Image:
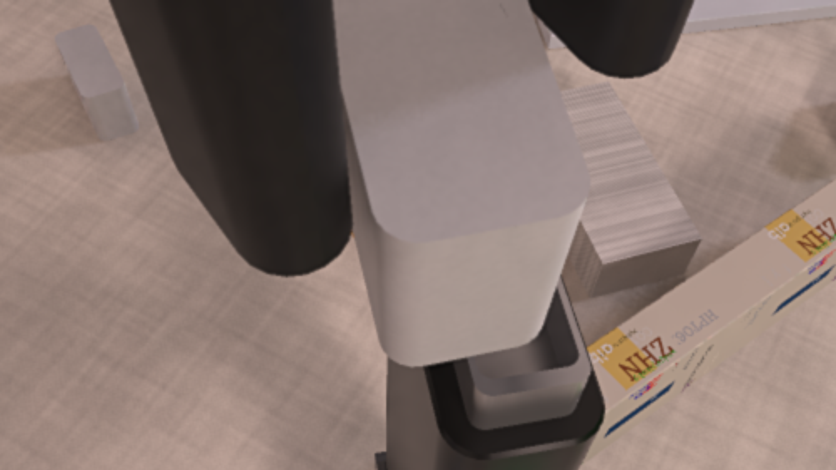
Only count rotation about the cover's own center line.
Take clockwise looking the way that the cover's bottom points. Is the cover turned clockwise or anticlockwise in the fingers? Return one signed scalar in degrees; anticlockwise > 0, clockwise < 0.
-22

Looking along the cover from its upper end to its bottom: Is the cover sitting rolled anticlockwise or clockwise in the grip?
clockwise

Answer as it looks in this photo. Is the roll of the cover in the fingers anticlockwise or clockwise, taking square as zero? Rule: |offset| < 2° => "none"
clockwise
